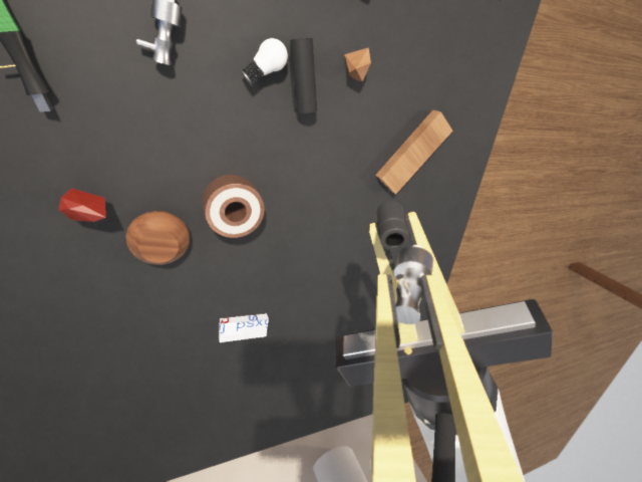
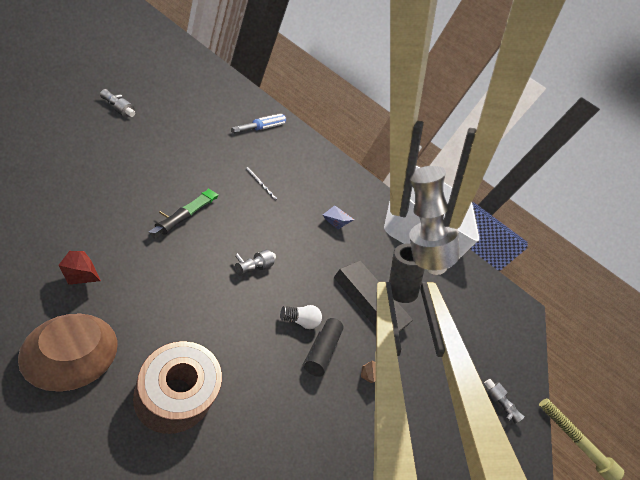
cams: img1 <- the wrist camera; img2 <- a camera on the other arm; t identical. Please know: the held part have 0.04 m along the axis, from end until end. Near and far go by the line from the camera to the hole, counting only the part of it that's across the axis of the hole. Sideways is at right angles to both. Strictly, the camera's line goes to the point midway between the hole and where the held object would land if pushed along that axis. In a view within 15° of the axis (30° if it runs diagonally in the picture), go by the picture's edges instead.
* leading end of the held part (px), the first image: (416, 250)
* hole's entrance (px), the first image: (394, 240)
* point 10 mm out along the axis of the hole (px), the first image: (397, 254)
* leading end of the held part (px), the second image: (437, 268)
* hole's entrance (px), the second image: (410, 253)
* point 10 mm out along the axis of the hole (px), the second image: (414, 235)
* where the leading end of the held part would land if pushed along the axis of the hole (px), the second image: (436, 270)
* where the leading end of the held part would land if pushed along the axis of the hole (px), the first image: (416, 249)
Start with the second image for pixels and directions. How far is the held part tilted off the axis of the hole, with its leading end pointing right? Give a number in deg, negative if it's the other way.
15
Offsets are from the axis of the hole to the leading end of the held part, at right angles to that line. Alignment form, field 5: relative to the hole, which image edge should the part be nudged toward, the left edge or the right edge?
Left edge
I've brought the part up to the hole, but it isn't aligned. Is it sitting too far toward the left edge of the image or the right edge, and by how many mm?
The right edge, 11.0 mm
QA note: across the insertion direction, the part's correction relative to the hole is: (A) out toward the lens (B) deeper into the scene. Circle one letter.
B
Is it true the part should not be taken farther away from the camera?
No
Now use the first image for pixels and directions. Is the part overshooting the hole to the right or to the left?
right
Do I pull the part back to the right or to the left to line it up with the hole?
left
